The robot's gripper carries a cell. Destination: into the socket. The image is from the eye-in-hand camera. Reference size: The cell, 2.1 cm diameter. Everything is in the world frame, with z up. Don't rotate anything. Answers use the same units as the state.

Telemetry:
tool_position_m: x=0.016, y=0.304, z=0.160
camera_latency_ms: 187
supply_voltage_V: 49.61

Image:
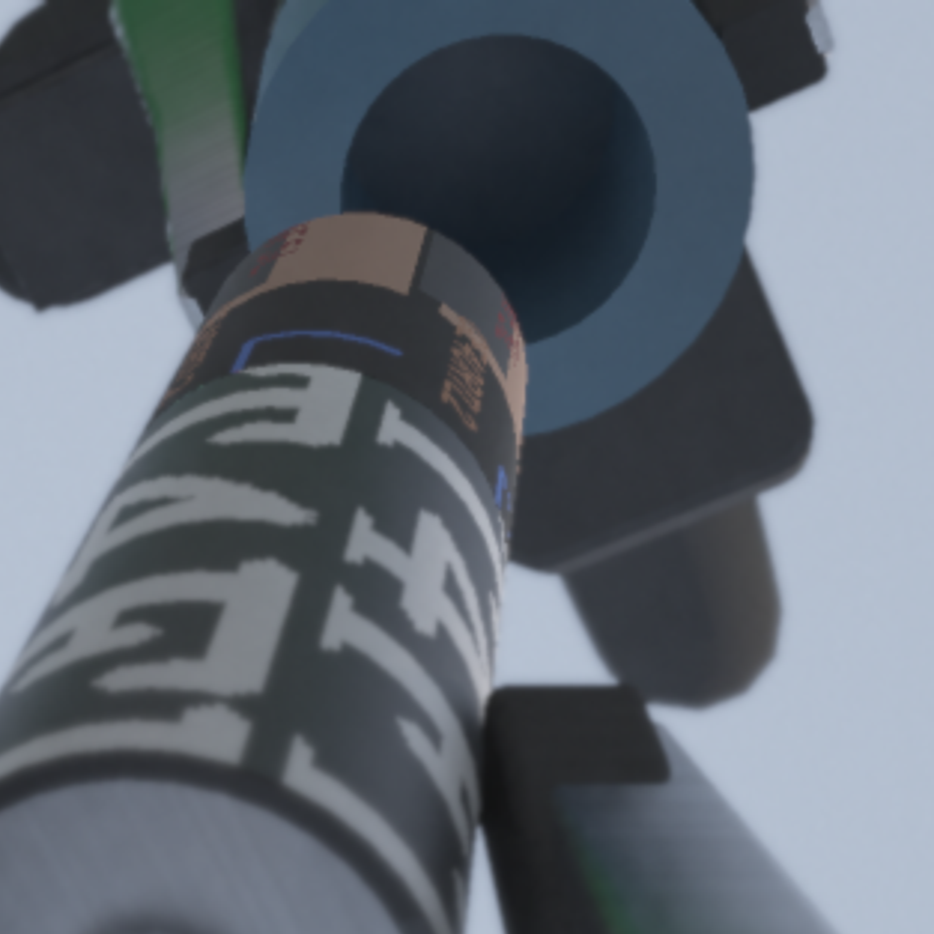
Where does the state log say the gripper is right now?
x=0.016, y=0.304, z=0.160
